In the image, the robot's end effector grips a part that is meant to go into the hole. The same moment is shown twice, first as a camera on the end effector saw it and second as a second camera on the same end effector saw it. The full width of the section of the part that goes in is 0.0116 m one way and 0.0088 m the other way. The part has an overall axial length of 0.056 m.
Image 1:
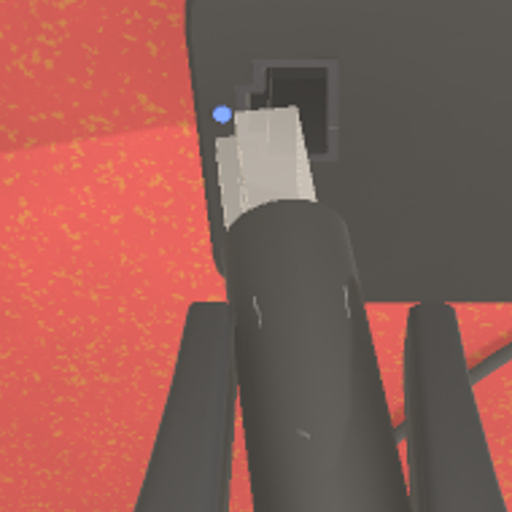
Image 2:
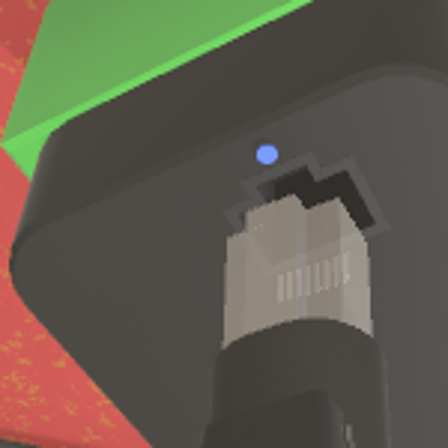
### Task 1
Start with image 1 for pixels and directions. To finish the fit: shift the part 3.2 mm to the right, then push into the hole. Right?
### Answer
Not yet. Tilt the part's back end 9 degrees to the left and 2 degrees nearer to the camera, pivoting on its tip. Then make that move, and guide it straight in.
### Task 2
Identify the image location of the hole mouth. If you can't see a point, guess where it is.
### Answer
(296, 112)
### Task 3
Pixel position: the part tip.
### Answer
(266, 149)
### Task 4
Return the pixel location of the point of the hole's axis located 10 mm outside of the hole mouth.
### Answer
(295, 169)
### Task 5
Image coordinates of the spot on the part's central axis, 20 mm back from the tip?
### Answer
(291, 287)
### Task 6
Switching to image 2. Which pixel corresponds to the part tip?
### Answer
(297, 238)
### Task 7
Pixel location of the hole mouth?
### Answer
(307, 219)
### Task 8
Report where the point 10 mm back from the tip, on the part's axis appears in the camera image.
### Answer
(298, 321)
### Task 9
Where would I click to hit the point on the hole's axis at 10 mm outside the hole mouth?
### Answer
(305, 282)
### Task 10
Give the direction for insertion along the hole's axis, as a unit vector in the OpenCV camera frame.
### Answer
[0.02, -0.77, 0.64]
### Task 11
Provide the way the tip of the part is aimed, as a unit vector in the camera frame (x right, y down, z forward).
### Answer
[-0.01, -0.86, 0.51]
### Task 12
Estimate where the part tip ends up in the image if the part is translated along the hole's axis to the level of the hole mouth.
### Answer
(299, 193)
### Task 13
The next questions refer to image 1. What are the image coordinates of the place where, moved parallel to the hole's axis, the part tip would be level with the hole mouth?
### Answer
(269, 107)
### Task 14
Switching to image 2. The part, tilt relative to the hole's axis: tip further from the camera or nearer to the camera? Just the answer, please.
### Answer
Nearer
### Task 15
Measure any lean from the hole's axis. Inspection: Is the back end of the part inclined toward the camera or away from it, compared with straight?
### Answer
The back end is inclined 9° away from the camera.
